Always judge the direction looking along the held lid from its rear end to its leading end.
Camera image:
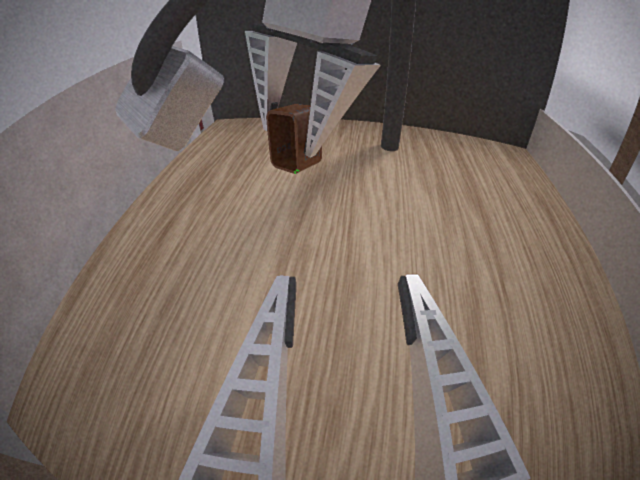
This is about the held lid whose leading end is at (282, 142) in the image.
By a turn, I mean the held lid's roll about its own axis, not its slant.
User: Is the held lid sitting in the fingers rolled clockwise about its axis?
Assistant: yes
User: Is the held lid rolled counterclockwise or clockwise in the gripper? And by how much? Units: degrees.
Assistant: clockwise, 17°
